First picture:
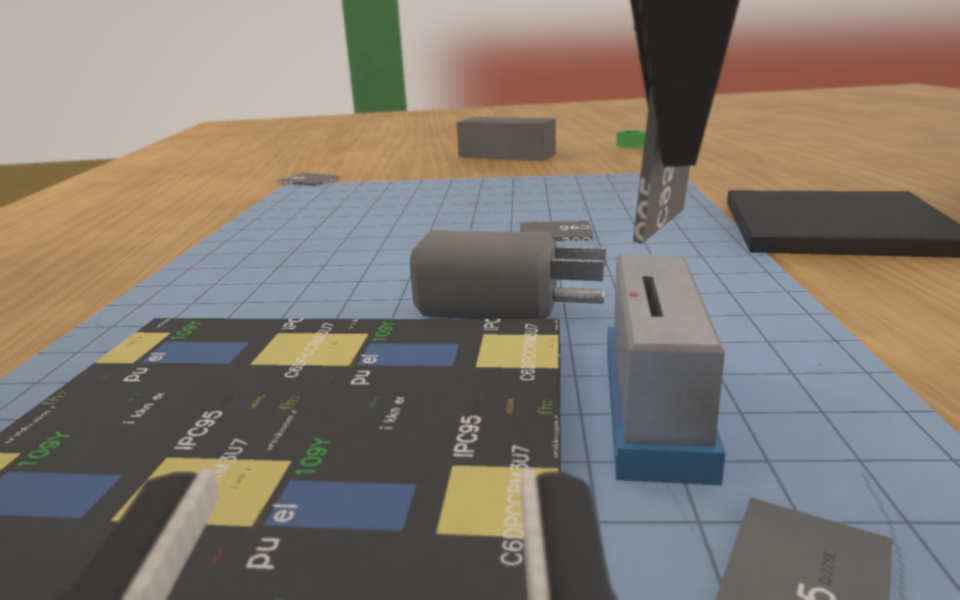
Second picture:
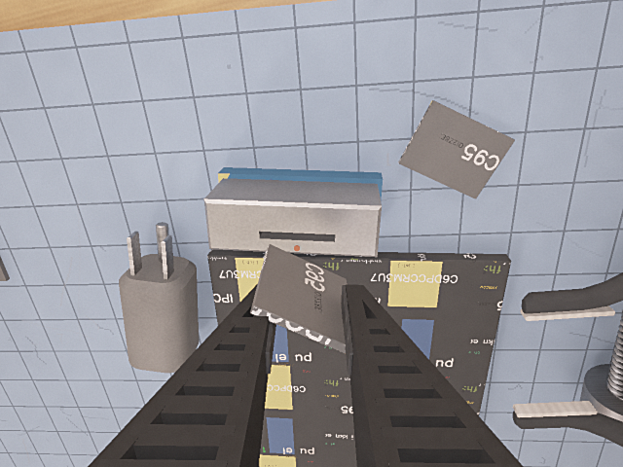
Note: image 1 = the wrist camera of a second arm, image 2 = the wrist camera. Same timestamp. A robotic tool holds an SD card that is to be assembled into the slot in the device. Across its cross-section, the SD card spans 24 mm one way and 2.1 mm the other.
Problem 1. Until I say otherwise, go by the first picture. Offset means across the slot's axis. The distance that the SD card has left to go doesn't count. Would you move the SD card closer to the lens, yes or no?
No

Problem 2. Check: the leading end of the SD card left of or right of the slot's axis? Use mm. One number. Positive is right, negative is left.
0.7

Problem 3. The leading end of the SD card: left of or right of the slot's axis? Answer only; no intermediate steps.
Right

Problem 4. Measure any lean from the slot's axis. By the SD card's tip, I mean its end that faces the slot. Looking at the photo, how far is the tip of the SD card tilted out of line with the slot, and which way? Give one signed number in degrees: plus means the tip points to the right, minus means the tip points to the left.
-3.9°

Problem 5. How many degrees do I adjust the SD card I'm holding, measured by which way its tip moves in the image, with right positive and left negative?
3.9°

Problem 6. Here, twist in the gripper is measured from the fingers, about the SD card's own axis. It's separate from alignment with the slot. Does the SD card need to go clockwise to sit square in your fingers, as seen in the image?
No

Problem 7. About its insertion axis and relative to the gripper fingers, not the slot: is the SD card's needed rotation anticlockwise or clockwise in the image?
anticlockwise

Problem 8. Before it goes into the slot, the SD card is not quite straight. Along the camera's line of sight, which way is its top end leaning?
Toward the camera

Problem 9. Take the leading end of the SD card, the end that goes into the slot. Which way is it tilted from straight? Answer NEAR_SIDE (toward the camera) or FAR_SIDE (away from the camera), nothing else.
FAR_SIDE

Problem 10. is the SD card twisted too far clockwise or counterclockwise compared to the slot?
clockwise

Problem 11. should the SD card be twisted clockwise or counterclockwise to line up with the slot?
counterclockwise
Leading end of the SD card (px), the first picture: (659, 225)
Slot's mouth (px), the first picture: (652, 295)
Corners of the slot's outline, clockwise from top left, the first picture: (641, 276), (652, 276), (663, 317), (651, 316)
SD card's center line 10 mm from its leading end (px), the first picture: (665, 179)
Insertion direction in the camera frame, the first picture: [0.04, 0.92, 0.38]
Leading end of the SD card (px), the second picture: (306, 264)
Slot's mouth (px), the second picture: (296, 236)
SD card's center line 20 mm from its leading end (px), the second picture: (305, 301)
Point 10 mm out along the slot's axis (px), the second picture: (293, 251)
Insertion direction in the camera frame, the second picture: [0.08, -0.43, 0.90]
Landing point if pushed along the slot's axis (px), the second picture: (312, 236)
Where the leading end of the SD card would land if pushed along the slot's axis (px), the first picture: (654, 303)
